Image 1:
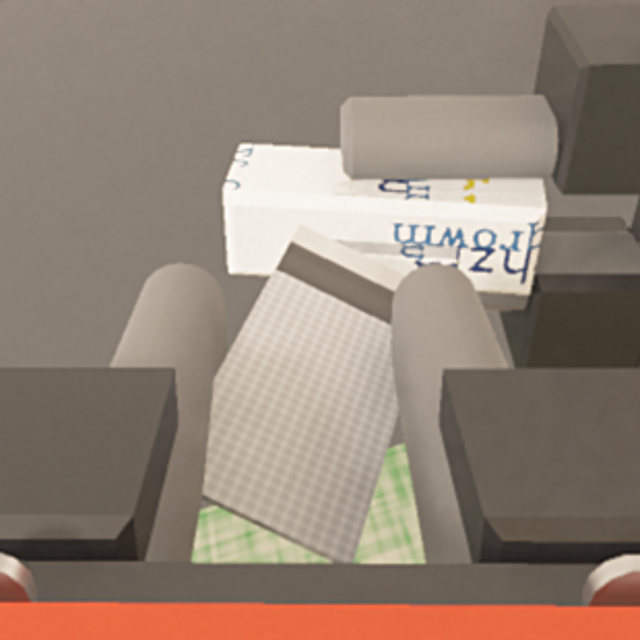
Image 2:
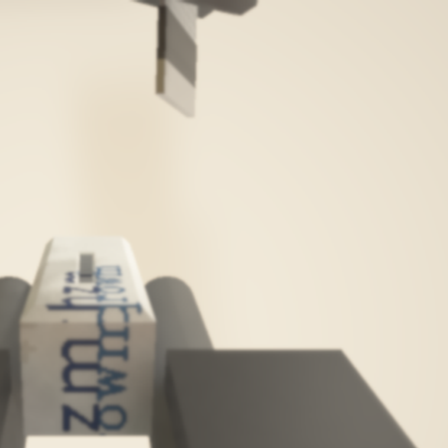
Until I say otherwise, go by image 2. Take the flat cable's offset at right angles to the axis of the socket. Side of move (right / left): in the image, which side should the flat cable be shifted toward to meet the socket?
Left
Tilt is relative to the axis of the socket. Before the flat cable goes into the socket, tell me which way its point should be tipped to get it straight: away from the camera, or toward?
Away
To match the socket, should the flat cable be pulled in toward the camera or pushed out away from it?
Pulled in
